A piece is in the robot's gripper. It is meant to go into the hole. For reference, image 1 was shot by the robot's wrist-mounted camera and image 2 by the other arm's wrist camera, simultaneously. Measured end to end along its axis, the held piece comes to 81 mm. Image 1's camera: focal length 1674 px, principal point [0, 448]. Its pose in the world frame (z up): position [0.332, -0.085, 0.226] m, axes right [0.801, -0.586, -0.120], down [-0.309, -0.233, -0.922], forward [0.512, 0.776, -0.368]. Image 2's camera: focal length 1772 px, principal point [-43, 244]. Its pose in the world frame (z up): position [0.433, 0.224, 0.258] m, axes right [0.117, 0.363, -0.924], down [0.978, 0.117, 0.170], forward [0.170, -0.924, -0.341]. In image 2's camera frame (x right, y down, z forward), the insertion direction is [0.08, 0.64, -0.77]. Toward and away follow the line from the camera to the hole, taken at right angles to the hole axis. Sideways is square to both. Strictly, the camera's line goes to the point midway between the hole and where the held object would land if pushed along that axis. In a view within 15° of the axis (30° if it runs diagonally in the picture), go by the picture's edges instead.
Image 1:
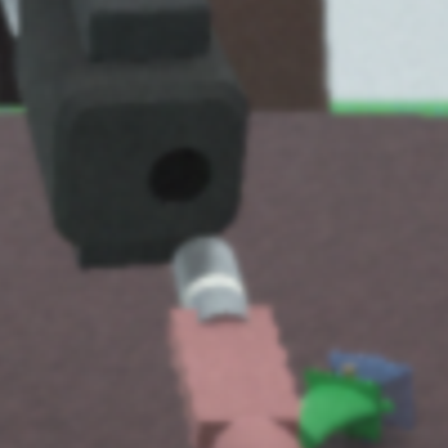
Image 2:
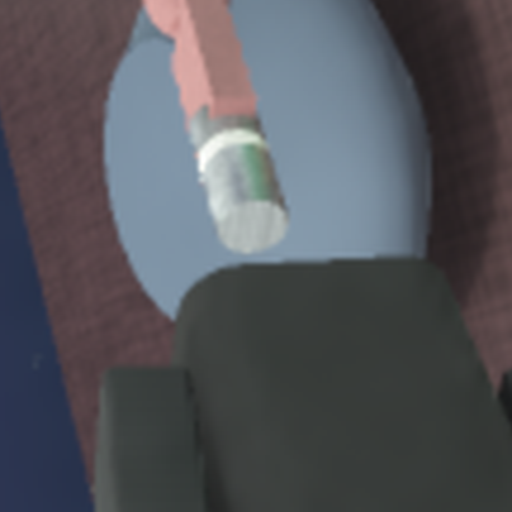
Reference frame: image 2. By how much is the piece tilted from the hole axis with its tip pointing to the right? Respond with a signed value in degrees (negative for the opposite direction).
-1
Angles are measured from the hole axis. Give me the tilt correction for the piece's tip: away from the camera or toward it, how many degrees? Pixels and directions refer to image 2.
Toward the camera, 3°
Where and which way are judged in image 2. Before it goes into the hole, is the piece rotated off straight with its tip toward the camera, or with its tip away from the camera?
It's rotated with its tip away from the camera.
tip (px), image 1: [203, 262]
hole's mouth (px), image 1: [180, 177]
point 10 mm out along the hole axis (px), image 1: [195, 215]
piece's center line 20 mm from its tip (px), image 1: [227, 356]
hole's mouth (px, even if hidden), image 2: [303, 386]
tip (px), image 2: [253, 227]
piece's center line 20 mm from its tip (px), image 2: [218, 103]
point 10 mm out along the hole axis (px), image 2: [280, 314]
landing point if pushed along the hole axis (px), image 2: [301, 375]
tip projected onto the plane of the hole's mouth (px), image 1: [170, 175]
